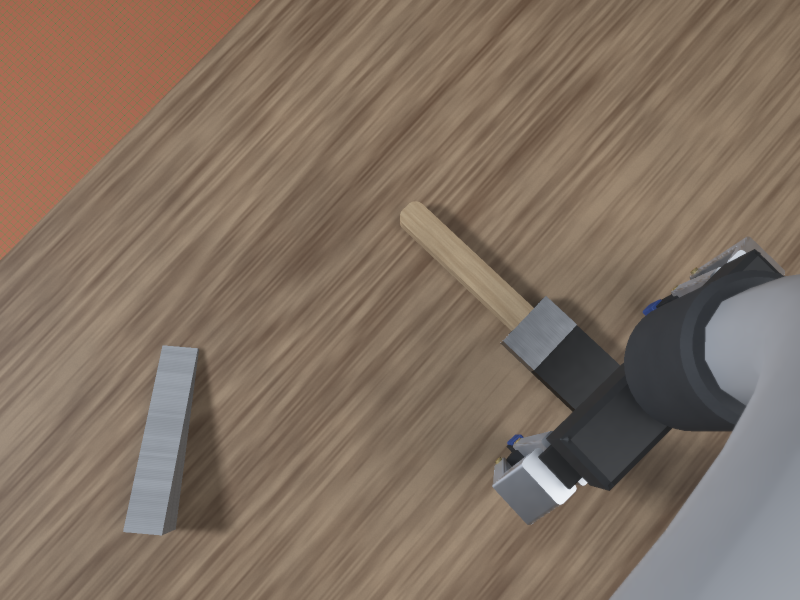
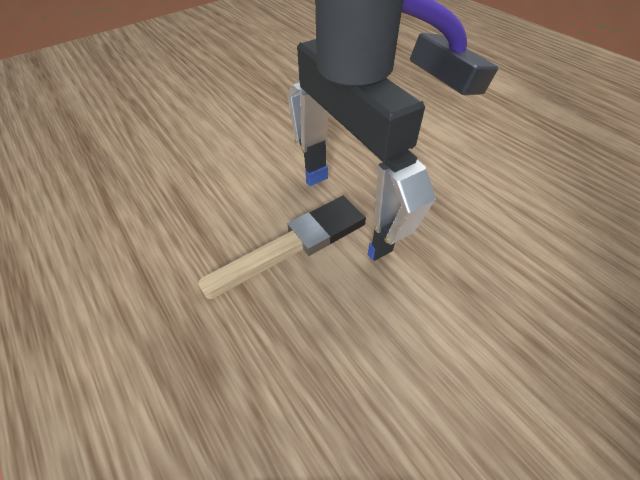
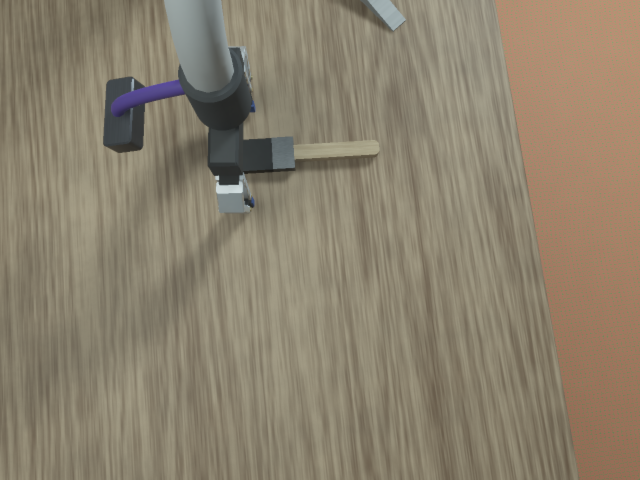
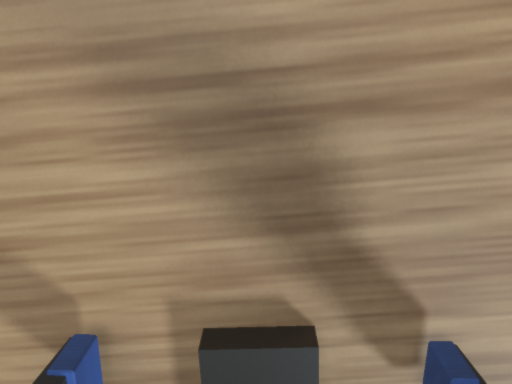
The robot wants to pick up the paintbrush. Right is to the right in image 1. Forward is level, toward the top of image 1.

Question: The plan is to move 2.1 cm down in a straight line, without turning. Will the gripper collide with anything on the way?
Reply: Yes.
